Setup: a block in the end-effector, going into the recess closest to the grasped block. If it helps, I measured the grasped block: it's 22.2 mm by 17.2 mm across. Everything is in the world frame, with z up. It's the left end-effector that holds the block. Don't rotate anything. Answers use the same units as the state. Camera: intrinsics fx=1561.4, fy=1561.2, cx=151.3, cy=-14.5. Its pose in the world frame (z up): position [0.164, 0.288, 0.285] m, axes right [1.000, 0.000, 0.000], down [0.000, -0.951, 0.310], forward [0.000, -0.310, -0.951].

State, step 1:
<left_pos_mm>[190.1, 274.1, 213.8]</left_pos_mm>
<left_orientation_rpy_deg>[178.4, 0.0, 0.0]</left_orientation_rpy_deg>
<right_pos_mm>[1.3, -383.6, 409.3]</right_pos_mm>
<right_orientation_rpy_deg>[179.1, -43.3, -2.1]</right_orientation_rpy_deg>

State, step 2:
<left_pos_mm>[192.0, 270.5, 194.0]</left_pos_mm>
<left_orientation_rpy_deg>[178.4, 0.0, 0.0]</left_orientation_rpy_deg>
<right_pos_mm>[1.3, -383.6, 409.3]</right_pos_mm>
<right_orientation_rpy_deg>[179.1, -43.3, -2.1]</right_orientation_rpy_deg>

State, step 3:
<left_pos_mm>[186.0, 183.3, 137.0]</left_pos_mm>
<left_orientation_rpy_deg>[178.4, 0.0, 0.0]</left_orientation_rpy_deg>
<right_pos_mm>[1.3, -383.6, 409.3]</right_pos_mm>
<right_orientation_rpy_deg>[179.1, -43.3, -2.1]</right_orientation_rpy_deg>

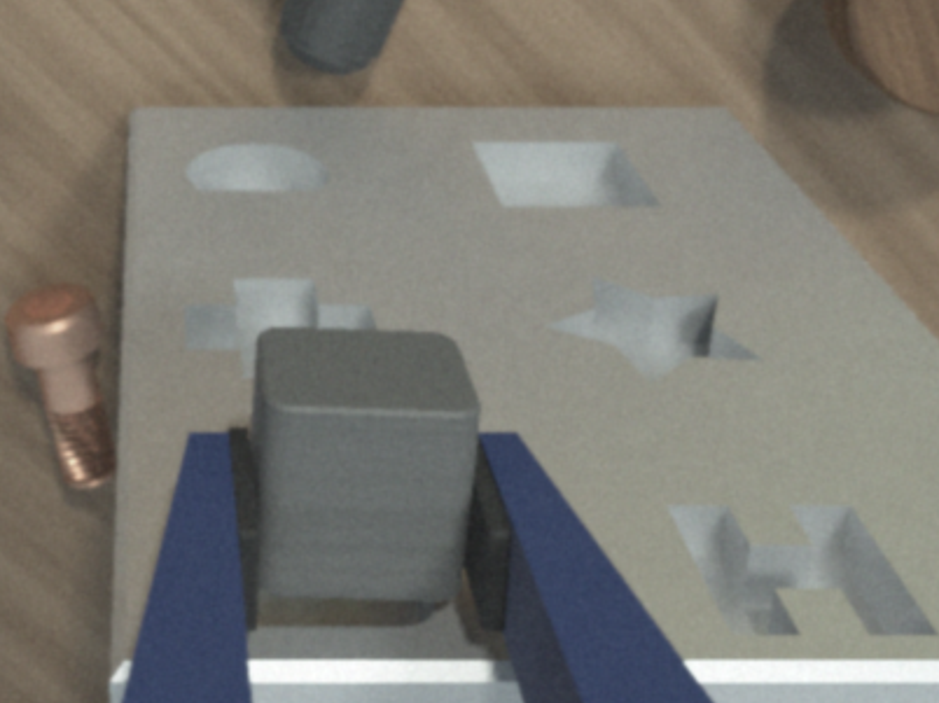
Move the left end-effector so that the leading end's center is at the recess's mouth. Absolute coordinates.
[182.8, 179.2, 134.6]

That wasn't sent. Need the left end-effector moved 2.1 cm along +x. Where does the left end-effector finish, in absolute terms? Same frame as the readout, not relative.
[207.0, 183.3, 137.0]
